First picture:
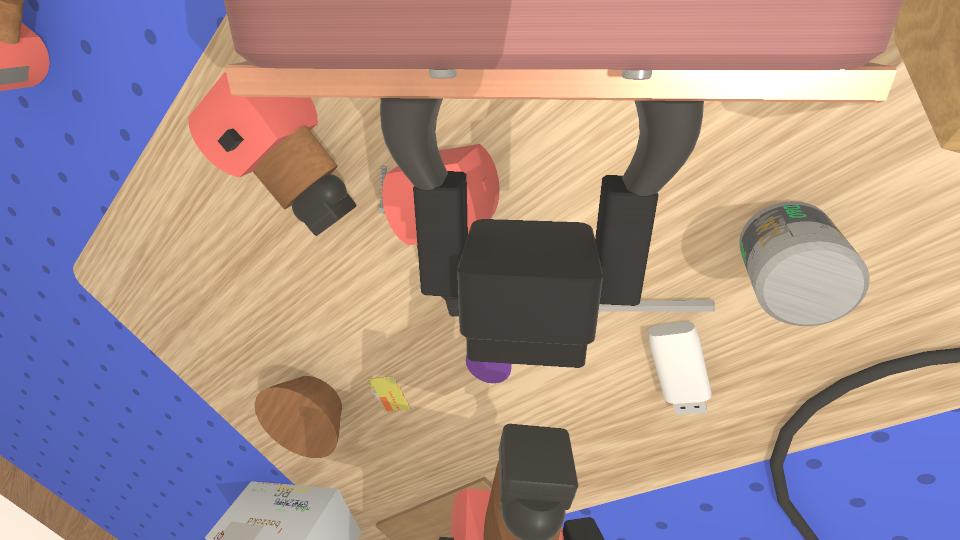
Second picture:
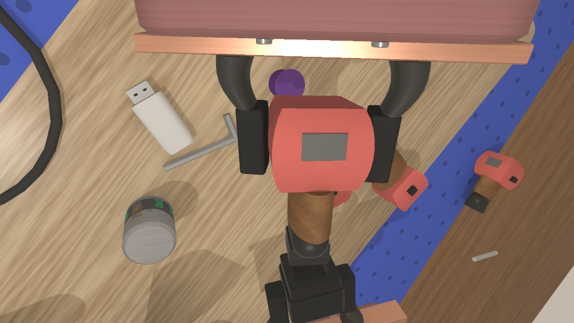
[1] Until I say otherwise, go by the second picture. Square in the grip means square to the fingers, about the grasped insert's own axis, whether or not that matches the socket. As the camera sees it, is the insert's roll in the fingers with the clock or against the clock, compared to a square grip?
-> against the clock
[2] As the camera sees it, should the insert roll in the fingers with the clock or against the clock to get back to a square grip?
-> with the clock
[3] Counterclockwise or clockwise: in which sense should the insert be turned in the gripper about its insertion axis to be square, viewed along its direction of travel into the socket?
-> Clockwise
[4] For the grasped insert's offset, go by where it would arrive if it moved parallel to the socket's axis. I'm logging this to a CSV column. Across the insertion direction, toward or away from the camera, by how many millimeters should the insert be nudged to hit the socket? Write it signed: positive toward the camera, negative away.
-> -17.4
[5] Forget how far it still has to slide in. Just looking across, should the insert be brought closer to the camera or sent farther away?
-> farther away
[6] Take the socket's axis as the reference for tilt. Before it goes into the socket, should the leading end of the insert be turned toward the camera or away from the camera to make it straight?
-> away
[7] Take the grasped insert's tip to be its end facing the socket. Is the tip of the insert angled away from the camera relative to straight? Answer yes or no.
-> no
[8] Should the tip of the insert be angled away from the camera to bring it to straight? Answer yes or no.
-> yes
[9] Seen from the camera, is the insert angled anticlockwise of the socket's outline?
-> No
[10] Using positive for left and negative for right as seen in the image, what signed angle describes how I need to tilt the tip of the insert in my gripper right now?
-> -7°
